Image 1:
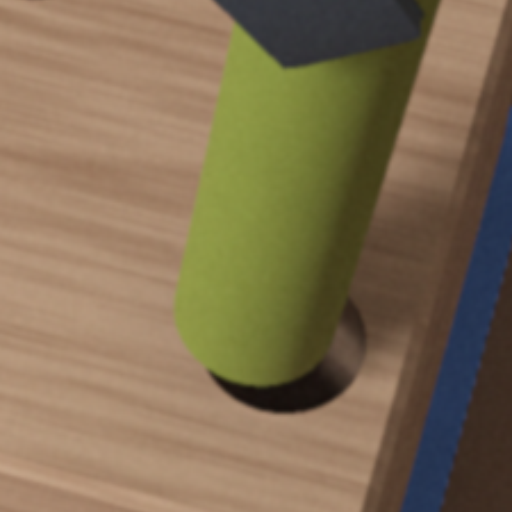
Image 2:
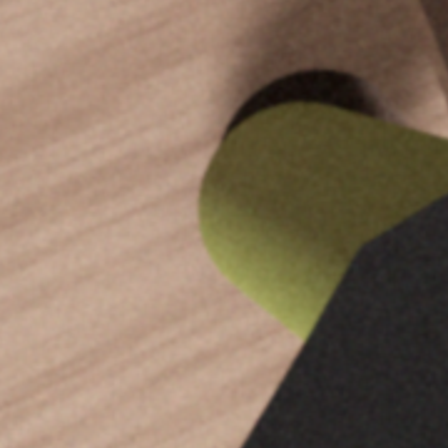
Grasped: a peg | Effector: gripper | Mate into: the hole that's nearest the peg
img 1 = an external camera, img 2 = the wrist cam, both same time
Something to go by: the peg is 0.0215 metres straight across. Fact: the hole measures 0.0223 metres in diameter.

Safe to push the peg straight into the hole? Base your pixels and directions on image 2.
No. Swing the peg's tail end 4° left and 4° toward the bottom of the picture, pivoting on its tip. Shift the peg 3 mm right and 2 mm toward the top of the picture. Then push it straight in.
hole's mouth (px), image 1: [282, 339]
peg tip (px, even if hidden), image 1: [253, 319]
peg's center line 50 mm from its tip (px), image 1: [308, 111]
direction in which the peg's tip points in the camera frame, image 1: [-0.08, 0.55, 0.83]
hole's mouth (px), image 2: [317, 168]
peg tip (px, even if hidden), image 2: [295, 201]
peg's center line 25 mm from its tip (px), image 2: [356, 232]
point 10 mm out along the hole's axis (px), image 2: [333, 184]
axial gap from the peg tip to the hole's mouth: 5 mm
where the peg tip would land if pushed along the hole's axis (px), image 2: [288, 192]
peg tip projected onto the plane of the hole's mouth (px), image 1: [252, 338]

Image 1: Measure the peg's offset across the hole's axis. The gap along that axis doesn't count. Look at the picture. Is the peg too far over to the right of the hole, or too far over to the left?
left

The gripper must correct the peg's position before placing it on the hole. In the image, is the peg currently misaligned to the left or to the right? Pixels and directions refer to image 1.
To the left
